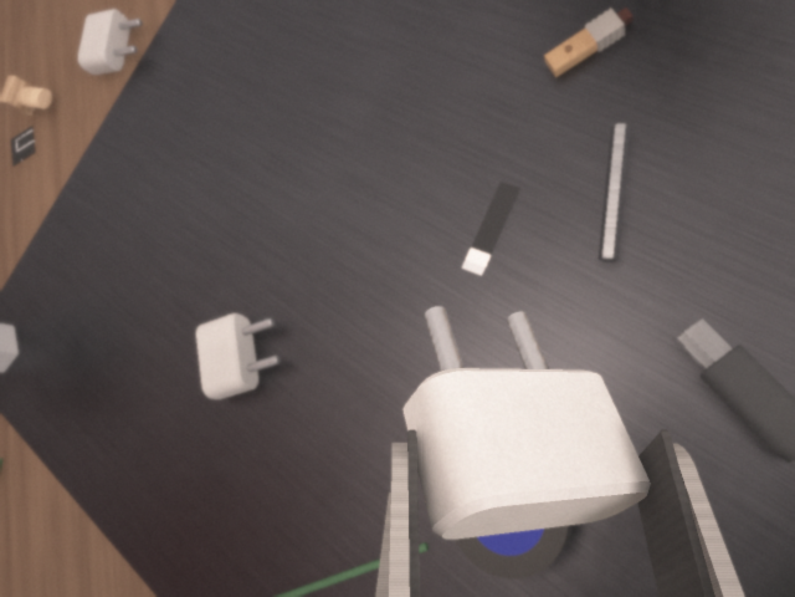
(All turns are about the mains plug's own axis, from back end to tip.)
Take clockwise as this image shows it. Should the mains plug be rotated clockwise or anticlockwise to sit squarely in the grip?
anticlockwise

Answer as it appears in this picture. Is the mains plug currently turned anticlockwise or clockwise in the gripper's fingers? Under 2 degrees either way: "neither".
clockwise

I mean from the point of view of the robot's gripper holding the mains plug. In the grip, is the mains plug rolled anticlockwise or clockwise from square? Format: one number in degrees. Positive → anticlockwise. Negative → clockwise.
-22

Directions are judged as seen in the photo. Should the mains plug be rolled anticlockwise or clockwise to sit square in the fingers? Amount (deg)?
anticlockwise, 22 degrees
